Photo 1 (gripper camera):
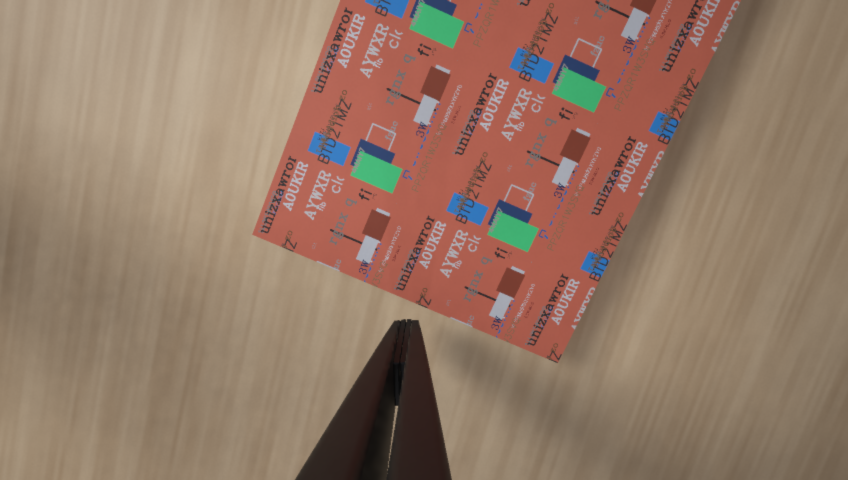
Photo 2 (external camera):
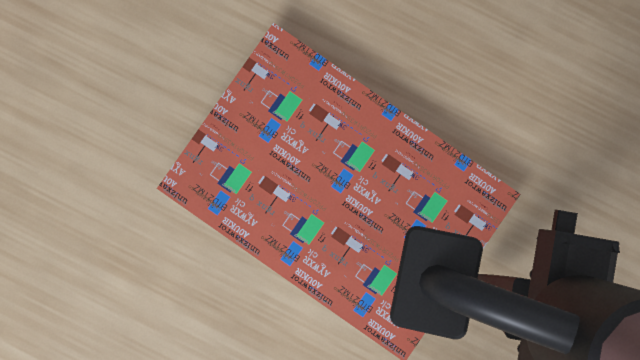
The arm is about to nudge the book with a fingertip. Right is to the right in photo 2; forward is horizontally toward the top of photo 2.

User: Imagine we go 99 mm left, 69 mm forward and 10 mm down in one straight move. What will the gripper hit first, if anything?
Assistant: The book
